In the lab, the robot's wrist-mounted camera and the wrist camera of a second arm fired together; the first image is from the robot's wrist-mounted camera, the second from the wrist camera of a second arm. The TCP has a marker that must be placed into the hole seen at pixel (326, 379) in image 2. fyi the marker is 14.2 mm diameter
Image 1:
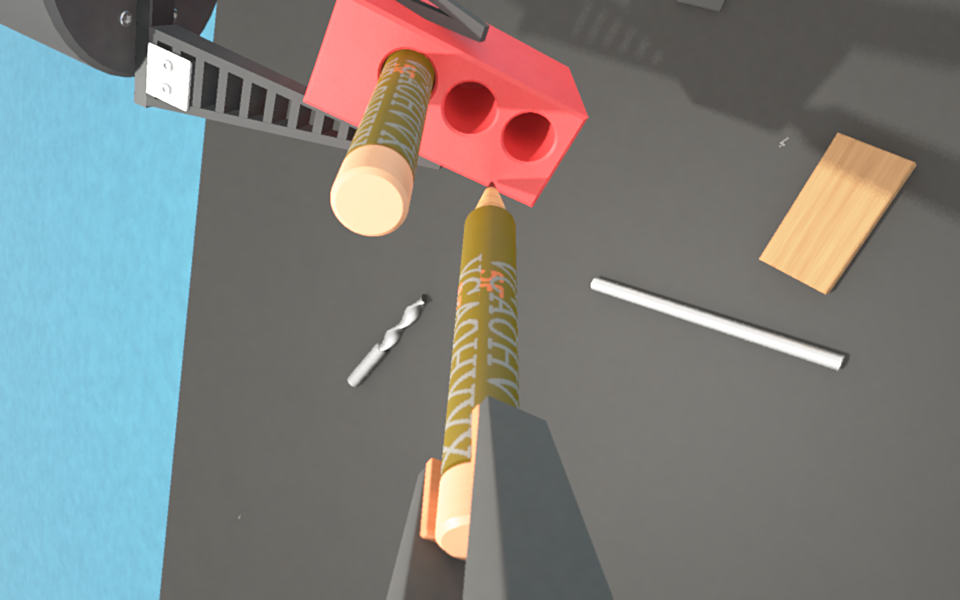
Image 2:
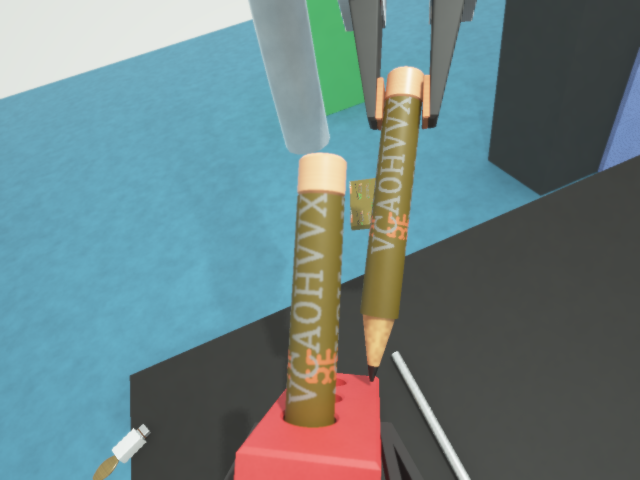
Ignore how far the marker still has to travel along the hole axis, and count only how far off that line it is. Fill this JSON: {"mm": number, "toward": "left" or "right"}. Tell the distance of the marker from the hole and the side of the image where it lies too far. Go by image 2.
{"mm": 16.7, "toward": "right"}

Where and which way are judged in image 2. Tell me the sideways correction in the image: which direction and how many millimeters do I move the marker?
Left, 16.7 mm

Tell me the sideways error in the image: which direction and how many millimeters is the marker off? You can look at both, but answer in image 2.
Right, 16.7 mm

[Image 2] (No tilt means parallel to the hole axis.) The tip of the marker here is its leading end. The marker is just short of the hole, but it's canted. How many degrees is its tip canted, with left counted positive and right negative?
+4°

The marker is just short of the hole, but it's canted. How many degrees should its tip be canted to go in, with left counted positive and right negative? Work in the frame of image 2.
-4°

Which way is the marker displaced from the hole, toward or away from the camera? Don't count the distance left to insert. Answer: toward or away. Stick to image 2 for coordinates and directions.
toward

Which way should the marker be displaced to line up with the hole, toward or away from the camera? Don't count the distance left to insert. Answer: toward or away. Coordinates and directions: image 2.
away

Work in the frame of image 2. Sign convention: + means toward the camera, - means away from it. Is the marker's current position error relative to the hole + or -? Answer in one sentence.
The error is +.
